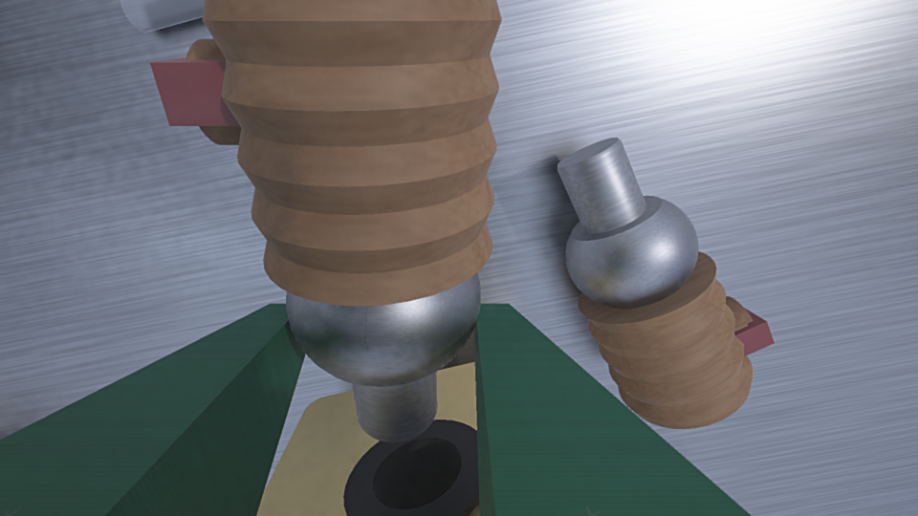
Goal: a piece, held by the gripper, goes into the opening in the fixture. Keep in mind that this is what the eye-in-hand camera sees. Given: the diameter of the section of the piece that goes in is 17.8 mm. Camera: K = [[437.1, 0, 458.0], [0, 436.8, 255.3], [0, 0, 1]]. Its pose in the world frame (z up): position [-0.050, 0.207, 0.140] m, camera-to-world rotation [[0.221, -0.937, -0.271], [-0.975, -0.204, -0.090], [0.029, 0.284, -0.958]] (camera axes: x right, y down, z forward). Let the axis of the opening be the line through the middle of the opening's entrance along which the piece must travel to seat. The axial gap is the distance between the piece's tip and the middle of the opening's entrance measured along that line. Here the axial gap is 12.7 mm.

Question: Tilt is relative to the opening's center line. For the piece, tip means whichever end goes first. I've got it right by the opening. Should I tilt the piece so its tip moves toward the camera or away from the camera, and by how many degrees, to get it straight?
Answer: Tip toward the camera, 16°
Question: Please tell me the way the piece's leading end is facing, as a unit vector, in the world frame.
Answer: [-0.95, -0.22, -0.21]
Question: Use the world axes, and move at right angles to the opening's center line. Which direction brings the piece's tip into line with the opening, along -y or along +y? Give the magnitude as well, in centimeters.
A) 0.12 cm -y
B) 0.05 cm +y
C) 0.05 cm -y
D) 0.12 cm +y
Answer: A
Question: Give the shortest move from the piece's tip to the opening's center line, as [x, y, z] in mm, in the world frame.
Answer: [0.6, -1.2, 4.8]
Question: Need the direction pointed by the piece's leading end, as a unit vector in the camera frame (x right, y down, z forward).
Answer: [0.00, 0.88, 0.48]
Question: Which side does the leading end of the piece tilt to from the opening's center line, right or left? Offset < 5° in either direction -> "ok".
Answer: left
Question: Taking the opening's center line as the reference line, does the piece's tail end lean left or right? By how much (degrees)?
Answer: right, 9°
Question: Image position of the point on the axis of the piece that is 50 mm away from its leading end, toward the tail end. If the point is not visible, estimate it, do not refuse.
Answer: (378, 202)
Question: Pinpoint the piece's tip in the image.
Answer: (397, 410)
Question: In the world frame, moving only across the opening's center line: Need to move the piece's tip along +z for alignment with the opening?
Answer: yes
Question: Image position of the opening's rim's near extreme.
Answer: (428, 503)
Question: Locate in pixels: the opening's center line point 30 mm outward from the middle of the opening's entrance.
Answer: (378, 353)
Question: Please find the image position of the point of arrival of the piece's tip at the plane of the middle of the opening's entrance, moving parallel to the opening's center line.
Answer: (412, 455)
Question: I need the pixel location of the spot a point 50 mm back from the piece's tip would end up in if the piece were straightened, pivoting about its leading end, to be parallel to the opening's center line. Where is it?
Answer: (327, 194)
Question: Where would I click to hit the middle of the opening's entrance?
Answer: (417, 470)
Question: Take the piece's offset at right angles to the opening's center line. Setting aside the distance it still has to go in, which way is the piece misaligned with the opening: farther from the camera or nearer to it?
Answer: Farther
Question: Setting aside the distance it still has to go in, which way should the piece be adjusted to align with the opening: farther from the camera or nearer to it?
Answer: Nearer
